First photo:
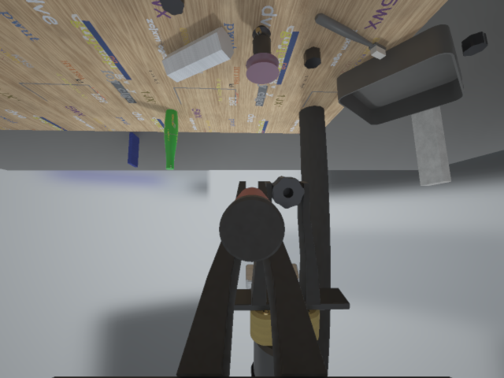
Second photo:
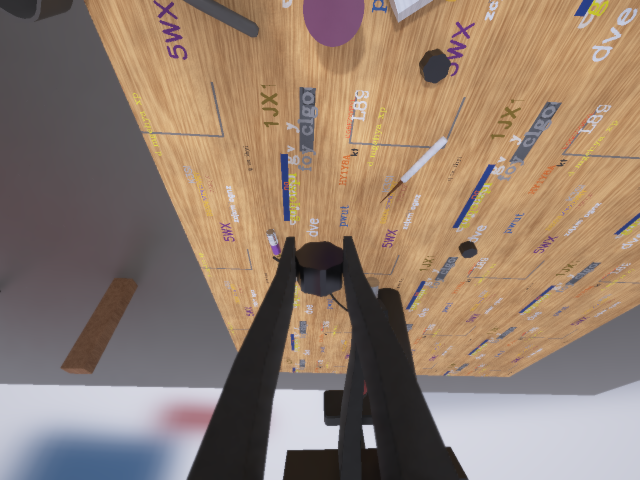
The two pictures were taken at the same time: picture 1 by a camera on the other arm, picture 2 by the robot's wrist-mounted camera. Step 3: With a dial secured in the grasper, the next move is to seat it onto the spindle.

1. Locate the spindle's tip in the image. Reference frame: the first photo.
[251, 192]
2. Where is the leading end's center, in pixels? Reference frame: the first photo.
[288, 192]
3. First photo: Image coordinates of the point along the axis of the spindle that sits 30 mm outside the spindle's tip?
[251, 190]
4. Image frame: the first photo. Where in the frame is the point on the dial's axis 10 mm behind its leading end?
[286, 191]
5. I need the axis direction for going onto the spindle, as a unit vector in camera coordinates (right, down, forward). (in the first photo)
[0.00, 0.04, -1.00]
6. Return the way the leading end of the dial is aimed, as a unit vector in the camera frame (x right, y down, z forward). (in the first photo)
[0.02, 0.12, -0.99]
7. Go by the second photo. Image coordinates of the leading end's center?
[320, 280]
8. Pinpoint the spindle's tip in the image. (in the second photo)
[371, 281]
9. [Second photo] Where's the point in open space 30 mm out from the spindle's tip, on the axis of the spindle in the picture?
[377, 238]
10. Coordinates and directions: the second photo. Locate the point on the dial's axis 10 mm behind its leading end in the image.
[319, 265]
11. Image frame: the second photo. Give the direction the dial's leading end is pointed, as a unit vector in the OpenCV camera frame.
[0.01, 0.84, 0.54]
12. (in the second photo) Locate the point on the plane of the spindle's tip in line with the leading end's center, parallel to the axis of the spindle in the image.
[320, 284]
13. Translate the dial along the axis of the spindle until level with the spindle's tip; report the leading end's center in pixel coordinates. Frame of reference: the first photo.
[288, 193]
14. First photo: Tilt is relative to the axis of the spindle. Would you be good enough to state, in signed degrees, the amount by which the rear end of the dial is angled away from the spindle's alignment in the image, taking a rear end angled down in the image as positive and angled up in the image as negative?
-4°
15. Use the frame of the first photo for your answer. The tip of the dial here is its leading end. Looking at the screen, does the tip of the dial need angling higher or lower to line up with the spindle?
Higher
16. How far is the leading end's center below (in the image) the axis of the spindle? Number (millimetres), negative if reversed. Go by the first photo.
0.7
